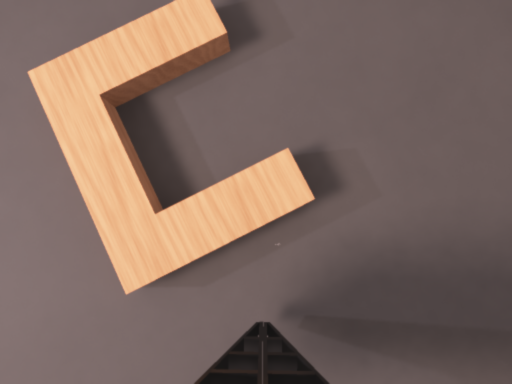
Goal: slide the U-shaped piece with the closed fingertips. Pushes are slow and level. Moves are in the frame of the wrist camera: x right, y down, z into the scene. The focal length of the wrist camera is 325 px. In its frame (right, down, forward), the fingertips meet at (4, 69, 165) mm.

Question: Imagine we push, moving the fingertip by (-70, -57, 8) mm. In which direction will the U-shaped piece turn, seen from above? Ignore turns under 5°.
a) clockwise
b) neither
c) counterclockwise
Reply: a
